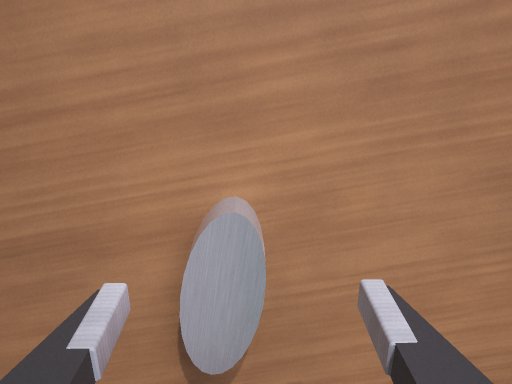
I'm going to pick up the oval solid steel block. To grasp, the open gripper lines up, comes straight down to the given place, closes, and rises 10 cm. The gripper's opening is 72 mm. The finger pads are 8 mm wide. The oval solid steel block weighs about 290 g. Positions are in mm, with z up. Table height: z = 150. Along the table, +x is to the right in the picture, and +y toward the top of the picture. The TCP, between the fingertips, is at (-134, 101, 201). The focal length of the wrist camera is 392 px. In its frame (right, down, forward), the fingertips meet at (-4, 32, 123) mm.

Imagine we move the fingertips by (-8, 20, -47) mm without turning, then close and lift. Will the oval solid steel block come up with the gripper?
No.

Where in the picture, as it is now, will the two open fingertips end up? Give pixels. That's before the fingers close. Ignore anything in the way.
(136, 184) and (312, 182)
